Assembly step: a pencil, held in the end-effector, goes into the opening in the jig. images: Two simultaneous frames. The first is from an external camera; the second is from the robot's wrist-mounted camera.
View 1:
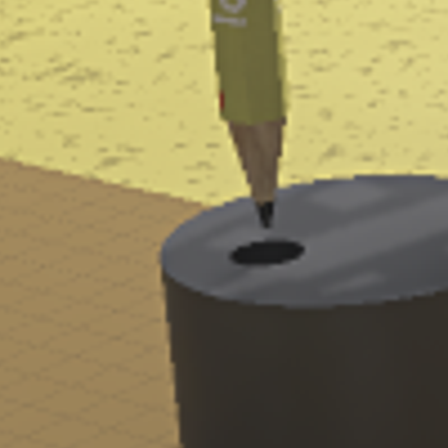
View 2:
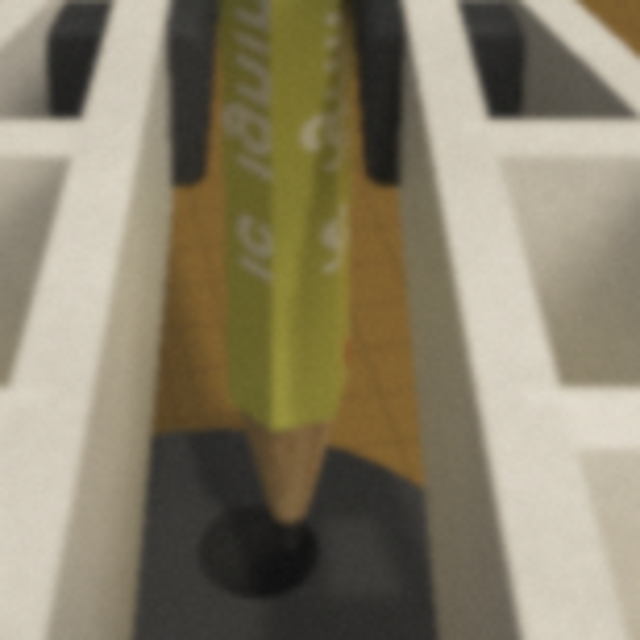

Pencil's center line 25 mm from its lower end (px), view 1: (251, 67)
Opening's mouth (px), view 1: (267, 253)
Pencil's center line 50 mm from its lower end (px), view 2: (287, 65)
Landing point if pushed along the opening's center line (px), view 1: (268, 244)
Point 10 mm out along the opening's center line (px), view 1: (261, 189)

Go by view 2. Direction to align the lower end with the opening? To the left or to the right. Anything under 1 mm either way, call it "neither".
Left

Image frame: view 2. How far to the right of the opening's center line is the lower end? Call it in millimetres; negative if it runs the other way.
2.8

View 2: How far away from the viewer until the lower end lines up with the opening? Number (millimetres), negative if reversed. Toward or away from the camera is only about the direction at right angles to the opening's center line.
2.2

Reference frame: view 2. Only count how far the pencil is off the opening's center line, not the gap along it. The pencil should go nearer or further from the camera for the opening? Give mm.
Further, 2.2 mm.
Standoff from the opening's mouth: 2.8 mm
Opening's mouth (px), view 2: (258, 550)
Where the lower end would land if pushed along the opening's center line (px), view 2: (288, 569)
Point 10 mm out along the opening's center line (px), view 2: (257, 466)

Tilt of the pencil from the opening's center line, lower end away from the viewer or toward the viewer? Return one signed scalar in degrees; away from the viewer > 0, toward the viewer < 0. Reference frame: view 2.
0
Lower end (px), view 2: (288, 545)
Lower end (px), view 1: (267, 227)

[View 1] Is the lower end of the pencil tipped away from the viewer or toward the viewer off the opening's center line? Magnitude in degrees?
0°
